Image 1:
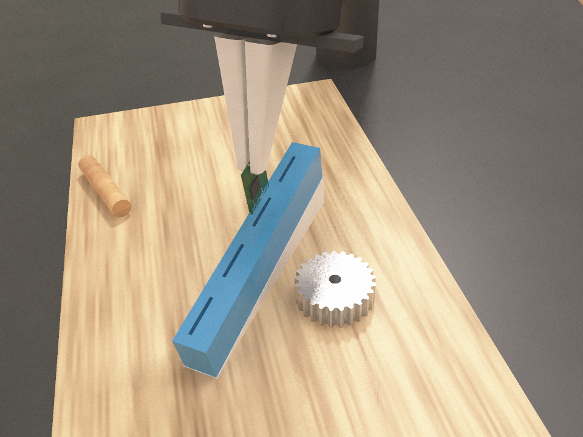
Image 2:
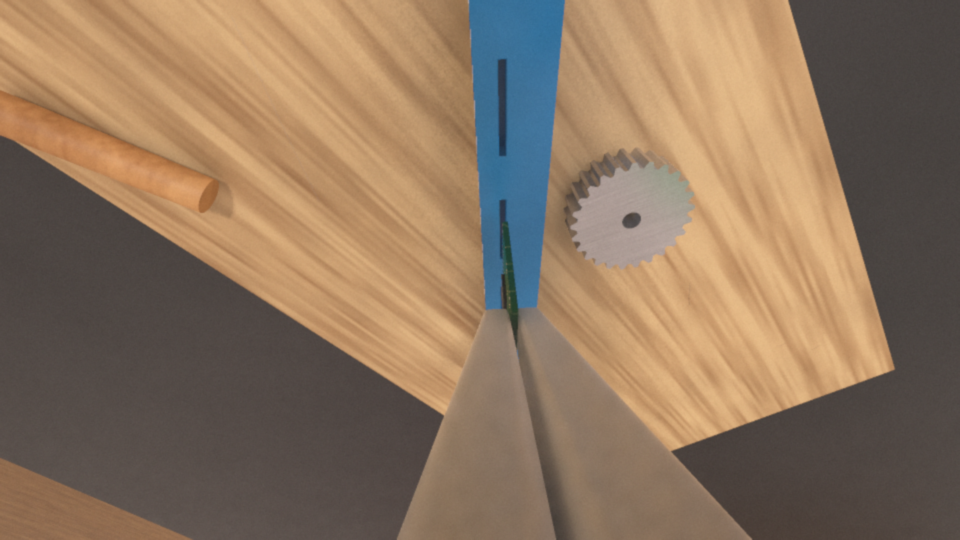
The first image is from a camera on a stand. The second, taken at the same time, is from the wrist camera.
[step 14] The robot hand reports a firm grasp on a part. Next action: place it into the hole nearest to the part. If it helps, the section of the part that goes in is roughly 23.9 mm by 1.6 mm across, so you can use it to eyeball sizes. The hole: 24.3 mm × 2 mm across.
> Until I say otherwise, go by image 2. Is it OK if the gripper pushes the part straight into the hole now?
Yes. It's lined up and straight, so slide it straight in.
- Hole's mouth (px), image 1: (261, 211)
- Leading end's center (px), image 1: (259, 200)
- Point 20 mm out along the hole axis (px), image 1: (257, 188)
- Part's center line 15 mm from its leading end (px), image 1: (255, 182)
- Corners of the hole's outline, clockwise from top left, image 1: (268, 197), (271, 197), (254, 226), (251, 225)
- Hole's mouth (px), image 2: (503, 231)
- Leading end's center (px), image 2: (505, 252)
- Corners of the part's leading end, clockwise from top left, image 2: (502, 221), (507, 221), (507, 279), (502, 279)
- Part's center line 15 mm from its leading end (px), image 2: (508, 289)
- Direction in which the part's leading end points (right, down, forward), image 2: [-0.02, -0.70, 0.71]
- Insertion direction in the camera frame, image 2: [-0.02, -0.70, 0.71]
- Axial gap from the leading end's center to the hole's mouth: 10 mm
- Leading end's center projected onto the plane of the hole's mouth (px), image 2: (503, 231)
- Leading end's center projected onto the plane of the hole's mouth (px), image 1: (261, 211)
